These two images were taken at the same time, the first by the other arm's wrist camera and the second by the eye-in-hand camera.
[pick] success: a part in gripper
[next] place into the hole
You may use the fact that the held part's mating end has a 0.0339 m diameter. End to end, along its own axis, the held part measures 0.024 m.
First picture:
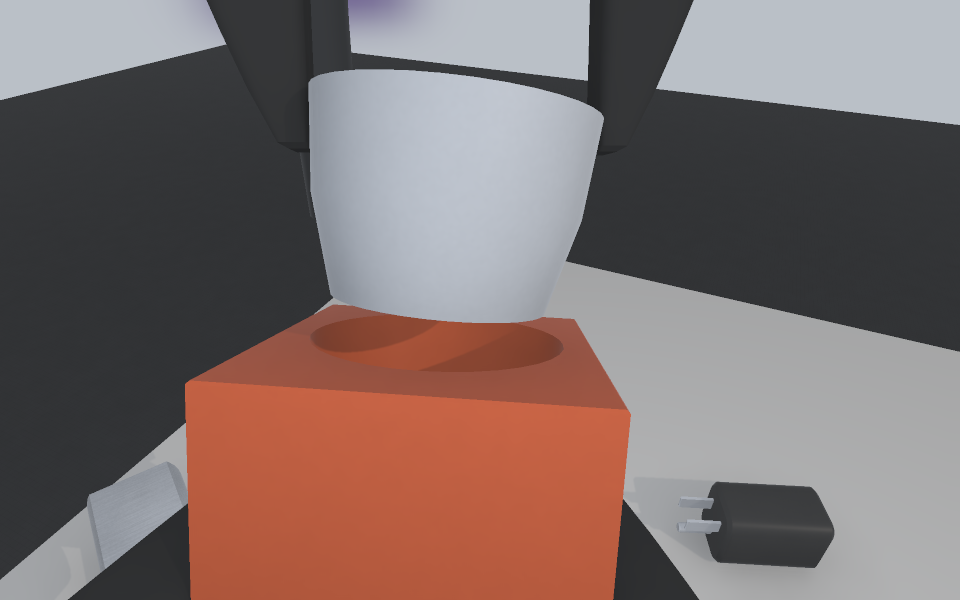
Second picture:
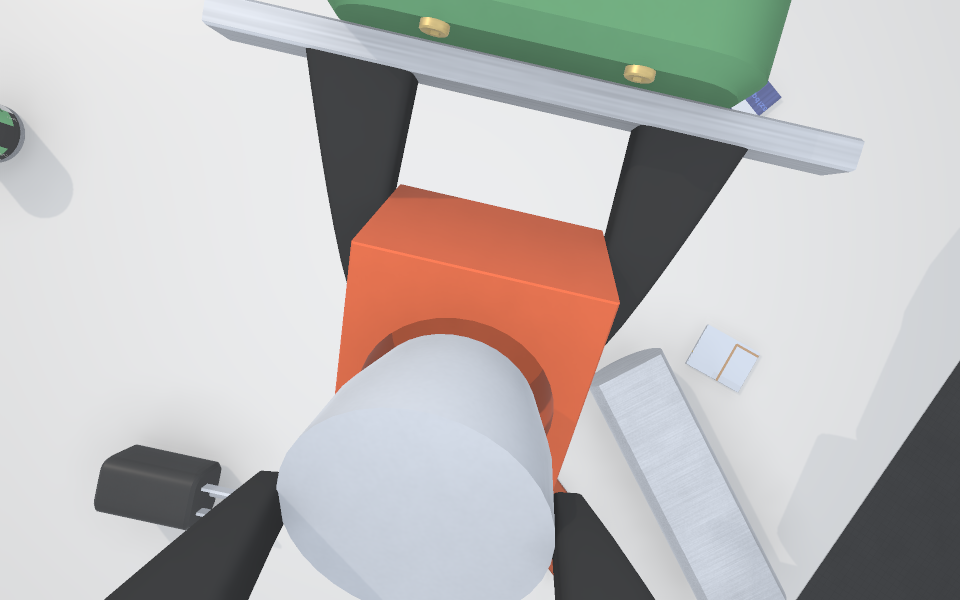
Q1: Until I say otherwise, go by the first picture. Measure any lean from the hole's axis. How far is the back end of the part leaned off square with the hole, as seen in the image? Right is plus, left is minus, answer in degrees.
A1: 3.2°
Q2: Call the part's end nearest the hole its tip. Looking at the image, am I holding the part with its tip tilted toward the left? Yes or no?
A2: Yes
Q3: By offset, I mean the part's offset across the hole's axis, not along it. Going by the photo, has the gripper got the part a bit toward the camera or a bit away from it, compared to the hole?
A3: A bit toward the camera, 3.6 mm.
